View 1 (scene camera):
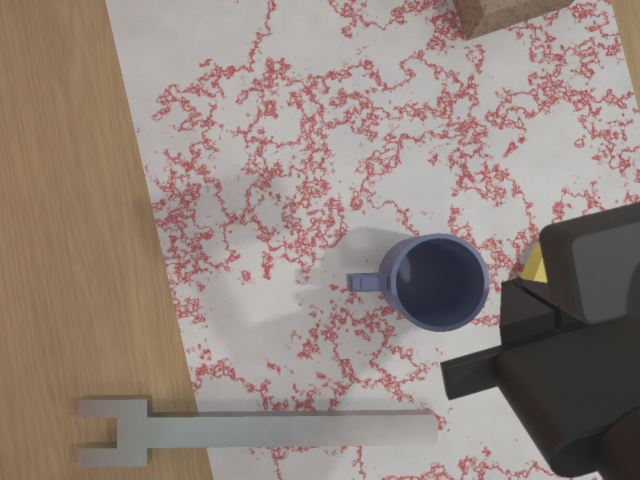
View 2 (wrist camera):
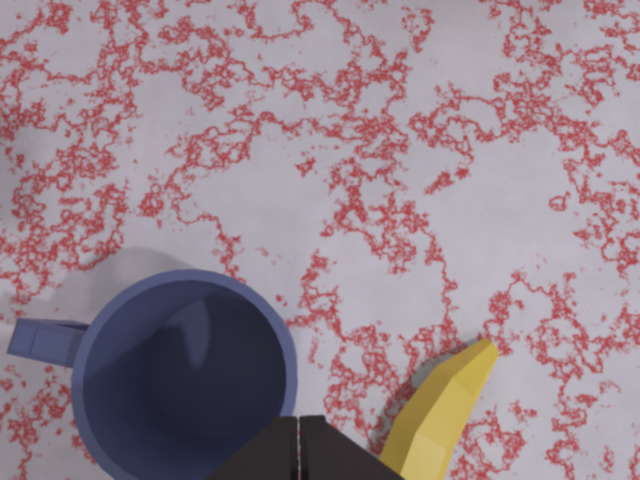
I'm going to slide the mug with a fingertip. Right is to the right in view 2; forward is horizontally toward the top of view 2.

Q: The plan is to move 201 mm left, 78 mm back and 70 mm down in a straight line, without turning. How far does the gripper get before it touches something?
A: All the way
